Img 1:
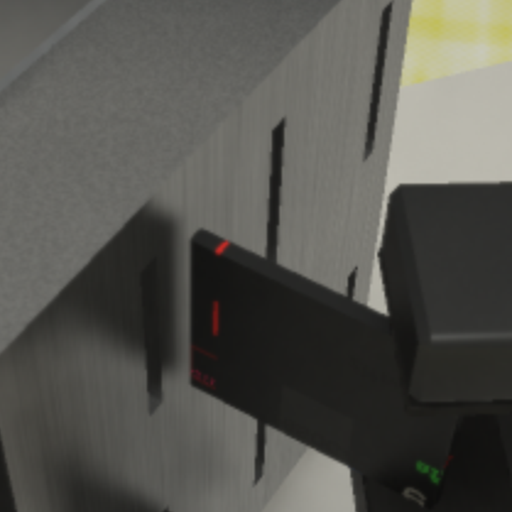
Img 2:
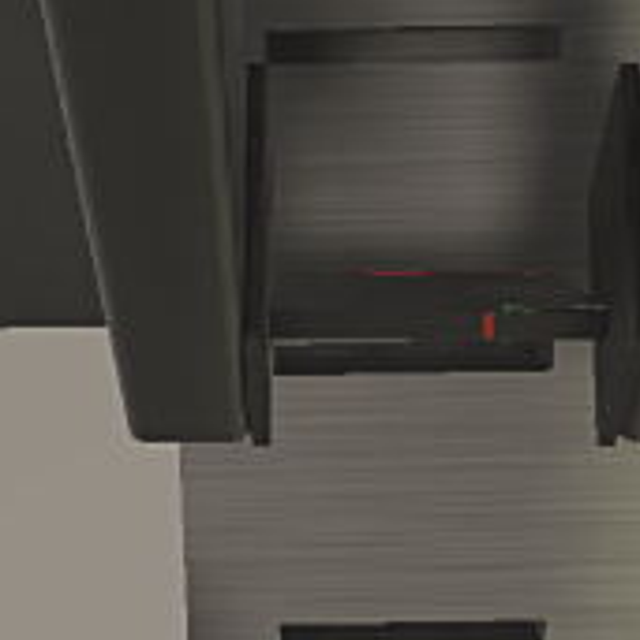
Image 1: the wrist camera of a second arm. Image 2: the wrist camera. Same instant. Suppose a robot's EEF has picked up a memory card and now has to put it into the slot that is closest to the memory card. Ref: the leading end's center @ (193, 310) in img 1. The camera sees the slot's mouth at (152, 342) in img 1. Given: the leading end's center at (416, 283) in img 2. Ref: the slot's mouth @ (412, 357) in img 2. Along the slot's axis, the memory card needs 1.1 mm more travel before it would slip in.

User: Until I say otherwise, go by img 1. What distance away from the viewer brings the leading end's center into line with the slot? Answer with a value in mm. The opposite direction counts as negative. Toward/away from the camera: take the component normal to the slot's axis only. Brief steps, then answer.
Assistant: Leading end at (193, 310), slot at (152, 342)
Gap along the axis ≈ 1.1 mm
Pushed straight in, it lands at (185, 306)
Its miss has a component of 13.1 px away from the viewer
Scale that way ≈ 3.45 px/mm
Offset = 13.1 / 3.45 = 3.8 mm
Final answer: -3.8
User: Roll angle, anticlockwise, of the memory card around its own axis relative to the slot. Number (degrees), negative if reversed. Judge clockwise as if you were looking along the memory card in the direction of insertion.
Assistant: -1
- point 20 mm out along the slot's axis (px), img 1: (312, 424)
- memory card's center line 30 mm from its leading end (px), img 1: (436, 431)
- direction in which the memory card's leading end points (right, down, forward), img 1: [-0.84, -0.43, 0.32]
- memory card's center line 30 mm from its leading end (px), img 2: (436, 322)
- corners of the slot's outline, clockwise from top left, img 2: (272, 343), (553, 338), (552, 371), (273, 376)
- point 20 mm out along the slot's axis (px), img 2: (425, 390)
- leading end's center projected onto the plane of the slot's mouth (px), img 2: (415, 282)
